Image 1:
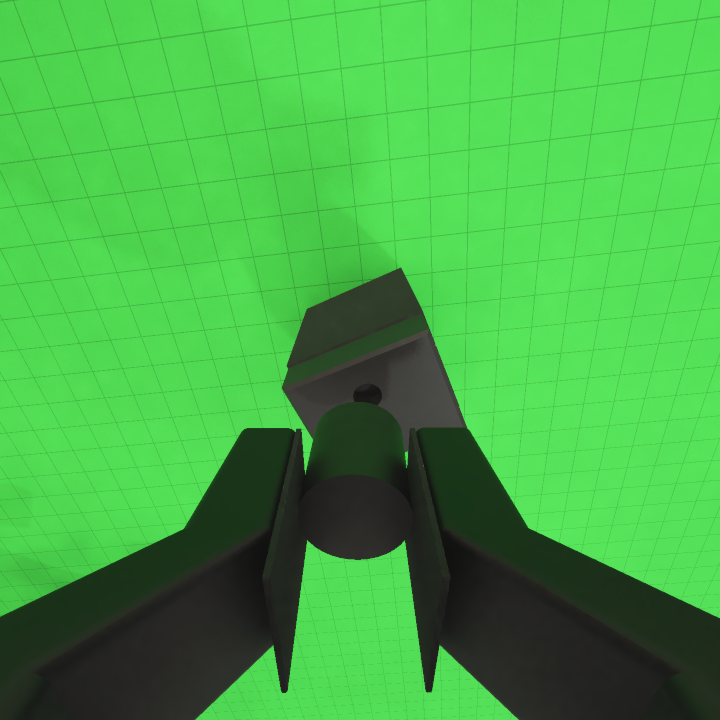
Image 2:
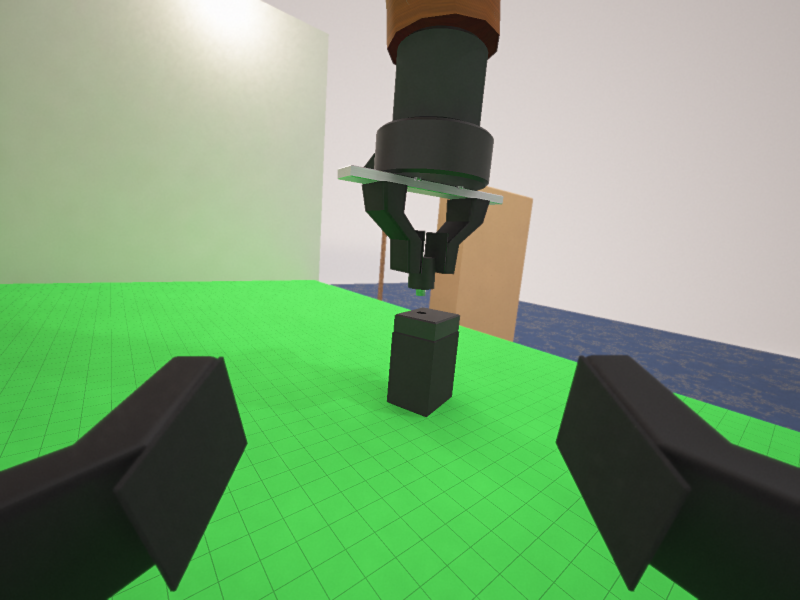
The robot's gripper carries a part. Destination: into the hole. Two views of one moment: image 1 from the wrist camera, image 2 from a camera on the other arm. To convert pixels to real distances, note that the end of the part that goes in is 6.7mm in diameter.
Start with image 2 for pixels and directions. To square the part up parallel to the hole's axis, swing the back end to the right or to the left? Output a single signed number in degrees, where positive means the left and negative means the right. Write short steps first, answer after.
Tip at (420, 295)
10 mm back along its center line: (421, 280)
If it were straight, that would be at (421, 280)
The difference has a component of 0.6 px to the left
At about 1.47 px/mm, that's 0.6 / 1.47 = 0.4 mm
Its back end leans asin(0.4 / 10) = 2° that way, so its tip points to the right
Answer: -2
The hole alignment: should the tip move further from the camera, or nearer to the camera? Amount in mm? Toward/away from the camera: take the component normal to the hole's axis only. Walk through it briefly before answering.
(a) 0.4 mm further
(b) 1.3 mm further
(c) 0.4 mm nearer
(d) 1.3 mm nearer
Image 2: tip at (420, 295), hole at (421, 312)
Image 1: tip at (359, 425), hole at (367, 396)
Let g be the gap along the axis, d the offset away from image 2's camera, and s the offset to the right in image 2
s ≈ -1.8 mm
In image 2 it looks 11.9 mm out along the axis: 0.98 g + 0.2 d = 11.9
In image 1 it looks 6.2 mm out along the axis: 0.51 g - 0.65 d + 0.56 s = 6.2
Solving: g = 12.4 mm, d = -1.3 mm
Answer: b
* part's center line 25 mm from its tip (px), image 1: (354, 515)
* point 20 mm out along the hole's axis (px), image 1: (370, 447)
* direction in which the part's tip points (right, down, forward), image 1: [0.04, -0.43, 0.90]
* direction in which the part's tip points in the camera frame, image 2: [-0.04, 0.98, 0.18]
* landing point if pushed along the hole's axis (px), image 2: (419, 312)
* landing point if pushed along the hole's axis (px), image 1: (358, 396)
